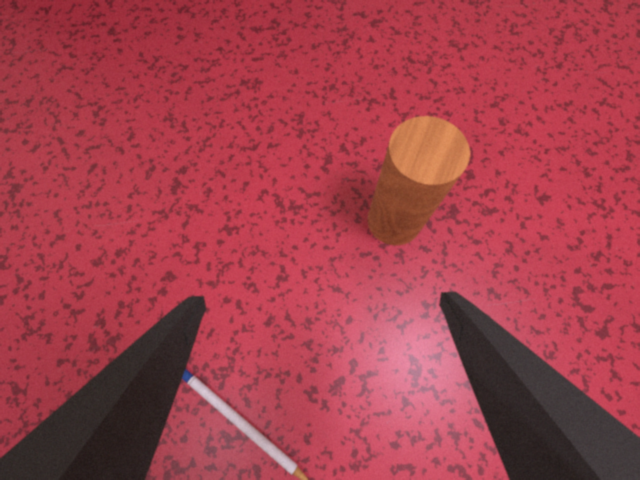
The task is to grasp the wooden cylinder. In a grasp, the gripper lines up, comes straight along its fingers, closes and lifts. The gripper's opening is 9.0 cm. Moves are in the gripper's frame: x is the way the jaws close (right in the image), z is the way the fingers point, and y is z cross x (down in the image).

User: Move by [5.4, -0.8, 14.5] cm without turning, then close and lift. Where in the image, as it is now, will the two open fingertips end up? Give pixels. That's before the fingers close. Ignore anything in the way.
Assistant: [331, 179] and [451, 176]

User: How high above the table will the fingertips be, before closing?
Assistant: 6.2 cm

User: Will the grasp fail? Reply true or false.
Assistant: false

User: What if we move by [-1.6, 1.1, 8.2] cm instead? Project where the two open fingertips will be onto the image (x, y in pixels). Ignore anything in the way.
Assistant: [221, 239] and [368, 236]

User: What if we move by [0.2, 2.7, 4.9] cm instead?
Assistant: [243, 290] and [409, 287]

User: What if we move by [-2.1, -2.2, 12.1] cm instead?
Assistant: [222, 170] and [355, 167]

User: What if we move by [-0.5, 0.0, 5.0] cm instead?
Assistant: [224, 245] and [399, 242]

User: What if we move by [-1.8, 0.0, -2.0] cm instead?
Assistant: [131, 339] and [403, 335]

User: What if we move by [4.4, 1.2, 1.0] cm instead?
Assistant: [321, 310] and [533, 306]
